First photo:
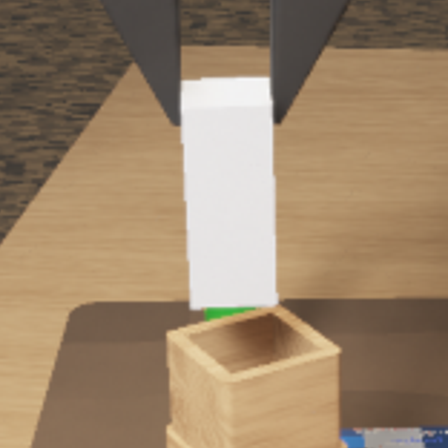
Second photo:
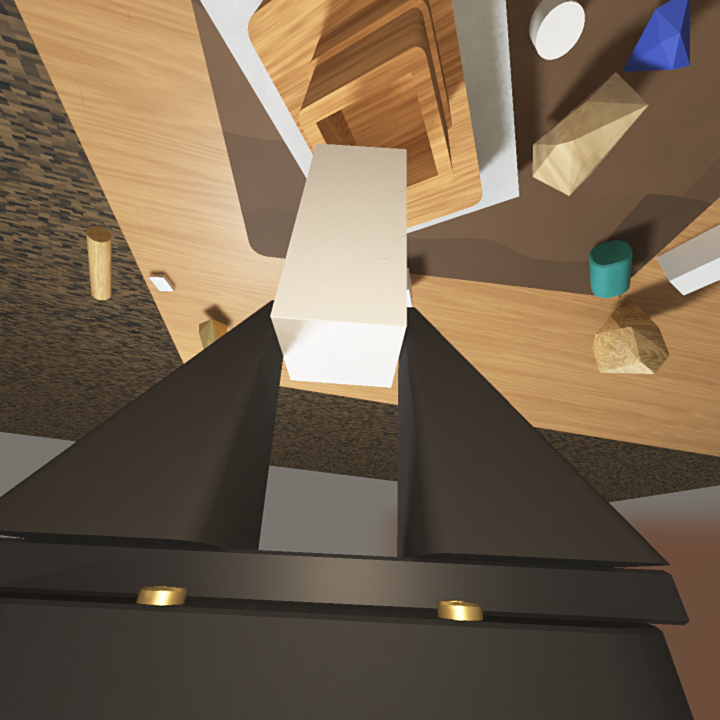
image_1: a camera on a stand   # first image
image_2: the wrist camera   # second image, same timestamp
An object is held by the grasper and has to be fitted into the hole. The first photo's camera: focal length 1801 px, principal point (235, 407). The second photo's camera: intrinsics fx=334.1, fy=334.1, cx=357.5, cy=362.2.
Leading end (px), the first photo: (233, 289)
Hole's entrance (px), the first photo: (252, 342)
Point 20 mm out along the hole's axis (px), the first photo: (250, 284)
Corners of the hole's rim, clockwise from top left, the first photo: (184, 335), (272, 312), (322, 349), (231, 374)
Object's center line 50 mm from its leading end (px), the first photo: (227, 136)
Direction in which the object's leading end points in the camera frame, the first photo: [0.03, 0.88, 0.47]
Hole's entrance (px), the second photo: (380, 150)
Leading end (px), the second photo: (359, 189)
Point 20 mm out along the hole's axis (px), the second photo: (377, 184)
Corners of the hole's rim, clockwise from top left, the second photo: (315, 122), (411, 72), (438, 175), (357, 206)
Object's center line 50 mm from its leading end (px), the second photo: (345, 310)
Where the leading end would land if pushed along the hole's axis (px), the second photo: (363, 156)
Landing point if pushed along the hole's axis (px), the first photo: (235, 346)
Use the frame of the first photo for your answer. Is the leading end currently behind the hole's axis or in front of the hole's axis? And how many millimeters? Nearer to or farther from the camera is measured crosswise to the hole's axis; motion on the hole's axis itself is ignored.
In front, 2.4 mm
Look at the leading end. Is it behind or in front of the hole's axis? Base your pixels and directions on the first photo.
In front
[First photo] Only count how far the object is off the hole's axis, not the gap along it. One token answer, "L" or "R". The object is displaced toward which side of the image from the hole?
L
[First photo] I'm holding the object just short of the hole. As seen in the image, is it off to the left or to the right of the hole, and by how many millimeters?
To the left, 5.5 mm
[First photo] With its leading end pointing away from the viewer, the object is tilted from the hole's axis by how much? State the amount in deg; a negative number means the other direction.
0
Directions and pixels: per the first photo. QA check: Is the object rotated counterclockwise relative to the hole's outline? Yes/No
No
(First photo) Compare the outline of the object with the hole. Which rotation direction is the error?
Clockwise
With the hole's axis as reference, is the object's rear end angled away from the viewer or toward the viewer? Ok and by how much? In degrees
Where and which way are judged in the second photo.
0°
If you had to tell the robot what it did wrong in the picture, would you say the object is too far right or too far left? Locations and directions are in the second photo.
I'd say it's too far left.
